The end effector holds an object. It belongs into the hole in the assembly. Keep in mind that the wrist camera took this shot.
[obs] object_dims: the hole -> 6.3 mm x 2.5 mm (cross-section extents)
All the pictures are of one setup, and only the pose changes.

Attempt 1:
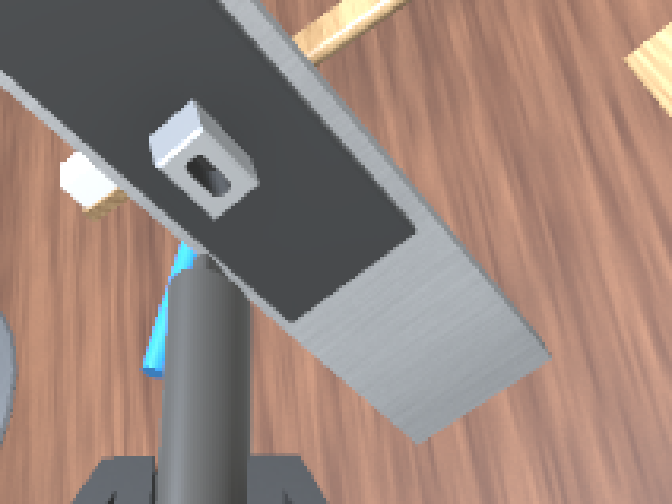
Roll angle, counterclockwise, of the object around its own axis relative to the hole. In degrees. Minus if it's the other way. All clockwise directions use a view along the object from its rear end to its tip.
-8

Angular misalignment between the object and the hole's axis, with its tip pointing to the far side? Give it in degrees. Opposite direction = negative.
-6

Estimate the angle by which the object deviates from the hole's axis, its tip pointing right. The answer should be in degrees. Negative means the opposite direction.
13

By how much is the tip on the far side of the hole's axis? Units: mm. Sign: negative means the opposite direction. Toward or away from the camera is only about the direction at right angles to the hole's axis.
3.6

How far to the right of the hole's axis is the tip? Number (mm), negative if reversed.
-2.6
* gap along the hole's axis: 11.9 mm

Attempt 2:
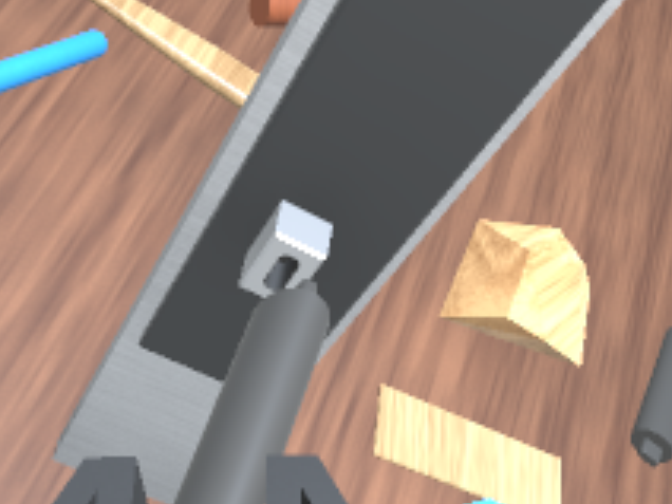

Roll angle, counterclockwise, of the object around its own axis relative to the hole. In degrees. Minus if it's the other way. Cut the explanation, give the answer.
-5

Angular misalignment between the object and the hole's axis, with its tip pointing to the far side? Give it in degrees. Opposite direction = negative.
2

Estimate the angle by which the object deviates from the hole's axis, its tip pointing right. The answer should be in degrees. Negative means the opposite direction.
7

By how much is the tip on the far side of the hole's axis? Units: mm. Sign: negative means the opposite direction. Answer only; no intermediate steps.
-5.6

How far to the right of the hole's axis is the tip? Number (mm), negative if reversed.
2.8
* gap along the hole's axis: 8.1 mm

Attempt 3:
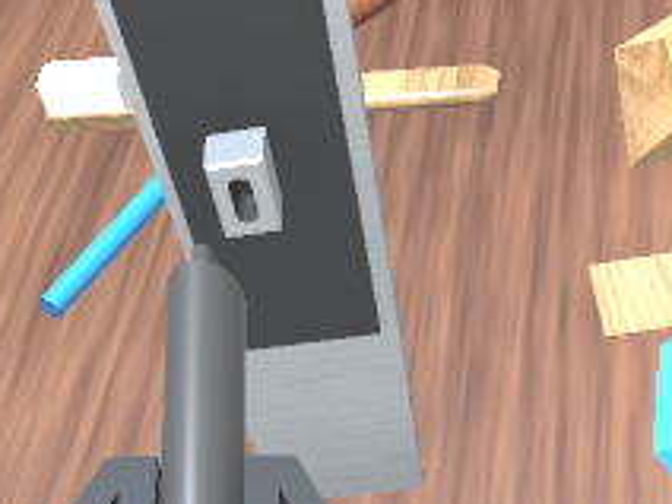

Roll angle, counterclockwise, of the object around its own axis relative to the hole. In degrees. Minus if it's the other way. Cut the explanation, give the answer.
2

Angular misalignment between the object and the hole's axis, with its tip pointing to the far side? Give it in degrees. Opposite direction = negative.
-9

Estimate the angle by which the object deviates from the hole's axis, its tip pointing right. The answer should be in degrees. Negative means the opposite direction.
-3

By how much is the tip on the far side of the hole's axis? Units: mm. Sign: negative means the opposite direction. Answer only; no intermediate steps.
-1.0

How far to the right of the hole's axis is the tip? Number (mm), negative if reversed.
-3.9
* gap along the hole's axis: 11.9 mm

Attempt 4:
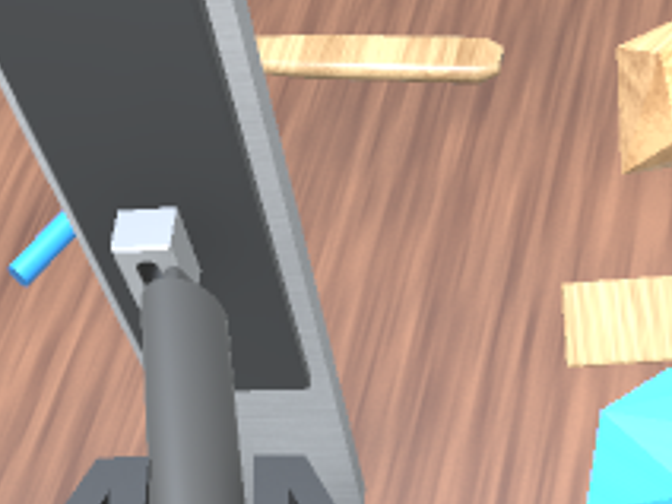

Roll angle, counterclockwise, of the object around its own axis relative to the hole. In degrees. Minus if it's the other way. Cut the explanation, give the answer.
22

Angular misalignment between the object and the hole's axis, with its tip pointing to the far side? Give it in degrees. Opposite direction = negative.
8

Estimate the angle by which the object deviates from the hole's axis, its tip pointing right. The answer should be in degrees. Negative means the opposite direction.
-10

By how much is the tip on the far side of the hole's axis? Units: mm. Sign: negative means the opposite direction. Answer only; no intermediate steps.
-1.8

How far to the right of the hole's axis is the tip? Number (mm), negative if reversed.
3.4
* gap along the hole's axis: 0.7 mm

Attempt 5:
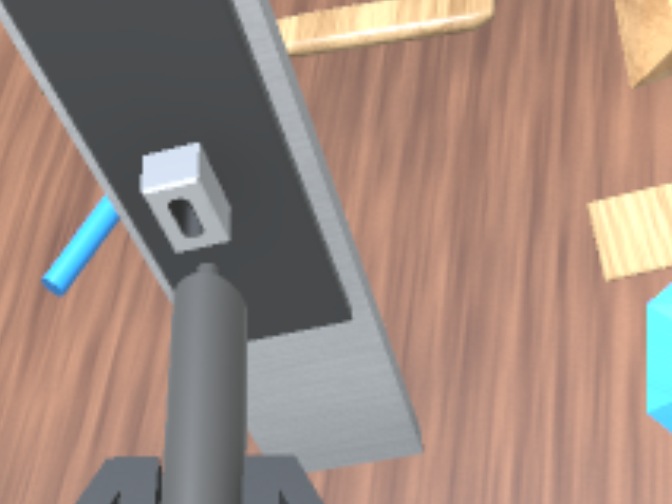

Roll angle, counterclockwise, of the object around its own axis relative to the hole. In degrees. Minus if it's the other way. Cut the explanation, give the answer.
-7

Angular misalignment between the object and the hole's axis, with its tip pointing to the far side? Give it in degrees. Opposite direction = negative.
4

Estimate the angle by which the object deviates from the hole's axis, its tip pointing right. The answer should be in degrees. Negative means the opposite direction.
0

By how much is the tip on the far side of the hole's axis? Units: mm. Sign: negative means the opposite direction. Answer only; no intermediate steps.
0.3

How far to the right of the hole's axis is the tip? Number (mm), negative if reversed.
3.3
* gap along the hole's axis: 9.2 mm

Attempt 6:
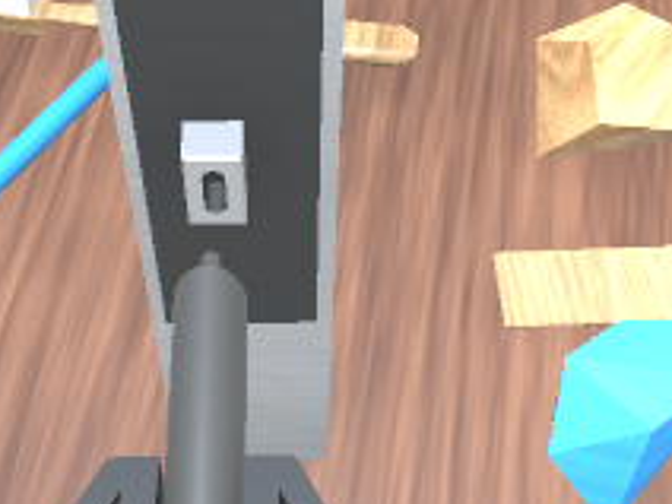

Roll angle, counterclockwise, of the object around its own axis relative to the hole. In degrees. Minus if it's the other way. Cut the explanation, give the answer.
0

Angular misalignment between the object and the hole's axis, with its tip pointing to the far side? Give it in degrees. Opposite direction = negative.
0

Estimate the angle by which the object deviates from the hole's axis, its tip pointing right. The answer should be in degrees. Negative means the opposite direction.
0

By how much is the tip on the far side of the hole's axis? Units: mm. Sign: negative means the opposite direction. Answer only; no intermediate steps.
0.0

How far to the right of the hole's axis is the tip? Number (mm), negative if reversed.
0.0
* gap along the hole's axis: 12.2 mm

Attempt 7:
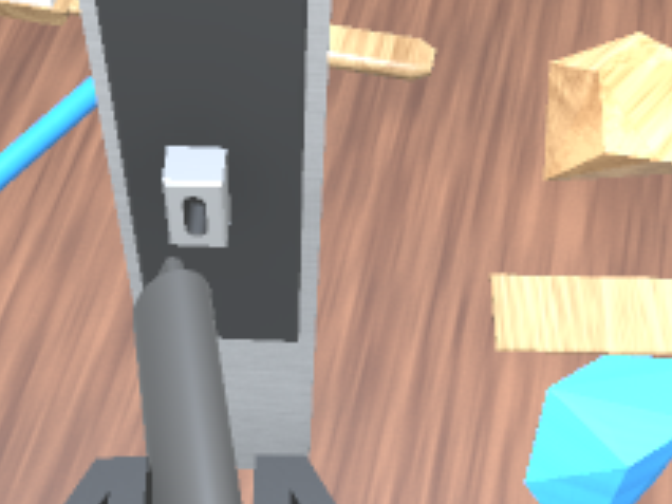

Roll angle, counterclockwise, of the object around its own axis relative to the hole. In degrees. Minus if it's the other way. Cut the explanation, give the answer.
-25

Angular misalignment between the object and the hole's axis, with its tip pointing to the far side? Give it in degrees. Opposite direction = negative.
4

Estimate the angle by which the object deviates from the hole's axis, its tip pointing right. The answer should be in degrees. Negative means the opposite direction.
-11

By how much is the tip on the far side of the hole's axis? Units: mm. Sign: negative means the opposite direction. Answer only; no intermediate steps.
-2.3

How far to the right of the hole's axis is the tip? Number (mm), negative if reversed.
-2.4
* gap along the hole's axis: 11.7 mm

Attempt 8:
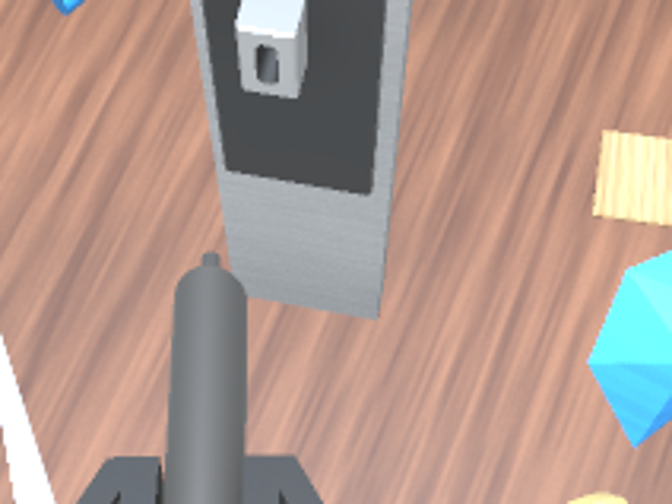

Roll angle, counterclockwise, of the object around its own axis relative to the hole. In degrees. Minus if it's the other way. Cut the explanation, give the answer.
0

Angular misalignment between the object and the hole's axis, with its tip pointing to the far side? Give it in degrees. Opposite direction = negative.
14

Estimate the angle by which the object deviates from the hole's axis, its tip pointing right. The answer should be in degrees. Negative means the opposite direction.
-10

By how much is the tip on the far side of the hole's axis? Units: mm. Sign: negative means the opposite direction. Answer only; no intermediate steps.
2.0
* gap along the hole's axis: 27.5 mm
